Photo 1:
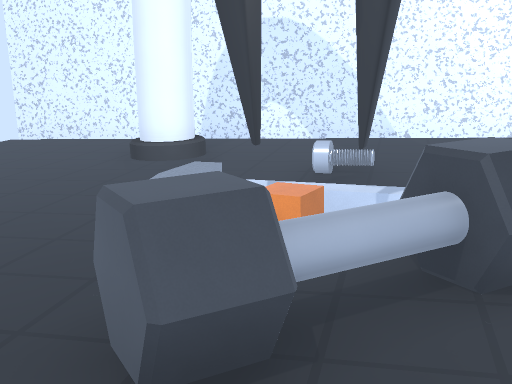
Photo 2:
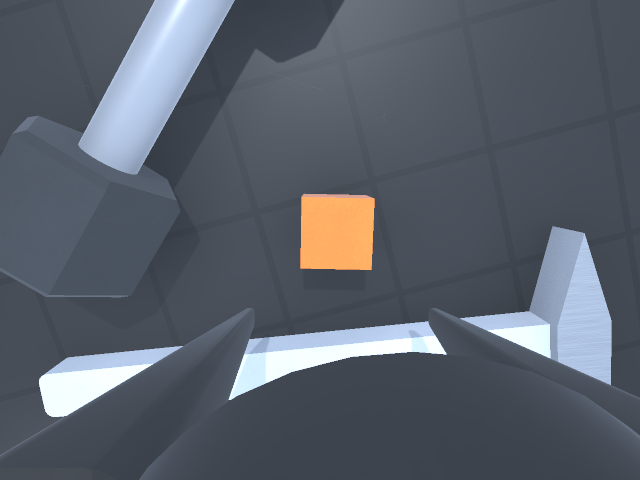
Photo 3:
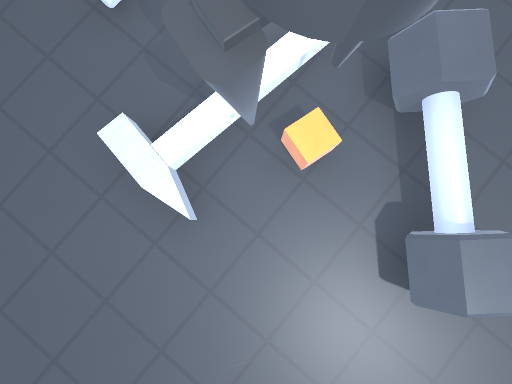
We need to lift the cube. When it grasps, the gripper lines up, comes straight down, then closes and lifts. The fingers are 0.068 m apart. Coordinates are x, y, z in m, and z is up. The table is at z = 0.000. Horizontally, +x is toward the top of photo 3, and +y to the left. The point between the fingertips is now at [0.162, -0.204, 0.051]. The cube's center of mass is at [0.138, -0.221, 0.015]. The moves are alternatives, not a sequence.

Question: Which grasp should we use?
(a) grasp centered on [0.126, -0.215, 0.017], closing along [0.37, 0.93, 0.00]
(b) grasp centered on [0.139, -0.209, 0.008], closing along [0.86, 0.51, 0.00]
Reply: (b)

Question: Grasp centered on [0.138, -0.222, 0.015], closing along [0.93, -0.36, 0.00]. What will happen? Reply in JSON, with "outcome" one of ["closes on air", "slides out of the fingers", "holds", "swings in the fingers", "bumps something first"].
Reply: {"outcome": "holds"}

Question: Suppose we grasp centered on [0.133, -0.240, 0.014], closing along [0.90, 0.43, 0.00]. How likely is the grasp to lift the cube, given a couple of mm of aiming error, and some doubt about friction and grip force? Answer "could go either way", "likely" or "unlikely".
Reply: likely

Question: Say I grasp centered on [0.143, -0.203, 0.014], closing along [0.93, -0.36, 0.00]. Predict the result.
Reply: It slips out as the fingers close.

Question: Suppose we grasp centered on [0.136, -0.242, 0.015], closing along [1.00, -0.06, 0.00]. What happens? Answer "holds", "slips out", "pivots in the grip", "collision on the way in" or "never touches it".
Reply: slips out

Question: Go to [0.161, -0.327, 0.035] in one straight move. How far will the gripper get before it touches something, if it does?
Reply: About 0.055 m

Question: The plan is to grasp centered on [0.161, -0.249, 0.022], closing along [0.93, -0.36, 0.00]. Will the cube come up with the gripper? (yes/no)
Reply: no

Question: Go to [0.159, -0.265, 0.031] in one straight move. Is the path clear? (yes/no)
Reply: no

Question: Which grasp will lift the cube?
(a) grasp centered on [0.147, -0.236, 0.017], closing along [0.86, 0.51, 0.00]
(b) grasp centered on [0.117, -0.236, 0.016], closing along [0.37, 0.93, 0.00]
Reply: (a)

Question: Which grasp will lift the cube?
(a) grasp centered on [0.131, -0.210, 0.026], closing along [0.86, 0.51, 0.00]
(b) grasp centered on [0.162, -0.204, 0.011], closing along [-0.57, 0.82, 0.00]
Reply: (a)

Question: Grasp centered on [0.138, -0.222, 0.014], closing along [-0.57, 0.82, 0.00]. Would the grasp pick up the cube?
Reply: Yes.

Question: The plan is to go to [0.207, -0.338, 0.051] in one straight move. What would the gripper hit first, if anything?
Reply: The dumbbell
